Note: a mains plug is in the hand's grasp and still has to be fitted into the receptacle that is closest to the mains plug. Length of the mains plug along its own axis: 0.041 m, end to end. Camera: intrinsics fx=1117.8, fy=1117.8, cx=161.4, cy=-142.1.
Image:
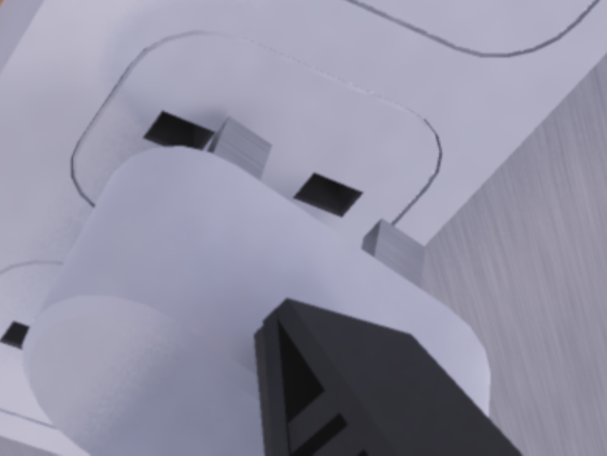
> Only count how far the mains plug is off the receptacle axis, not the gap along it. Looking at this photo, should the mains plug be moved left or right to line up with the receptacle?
It should be moved left.

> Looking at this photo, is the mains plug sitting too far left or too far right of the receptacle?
It's sitting too far right.

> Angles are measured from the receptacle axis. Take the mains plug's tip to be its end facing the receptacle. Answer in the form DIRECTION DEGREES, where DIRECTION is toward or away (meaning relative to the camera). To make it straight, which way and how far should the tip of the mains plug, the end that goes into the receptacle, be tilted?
toward 9.5

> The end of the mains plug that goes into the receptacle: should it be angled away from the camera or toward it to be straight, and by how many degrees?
Toward the camera, 9.5°

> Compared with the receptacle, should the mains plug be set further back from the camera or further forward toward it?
Further back

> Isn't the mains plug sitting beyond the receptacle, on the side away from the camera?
No

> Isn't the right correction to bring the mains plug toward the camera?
No

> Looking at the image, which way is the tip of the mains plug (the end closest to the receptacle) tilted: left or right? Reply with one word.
right

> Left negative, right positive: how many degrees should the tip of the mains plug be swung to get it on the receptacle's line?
-15.3°
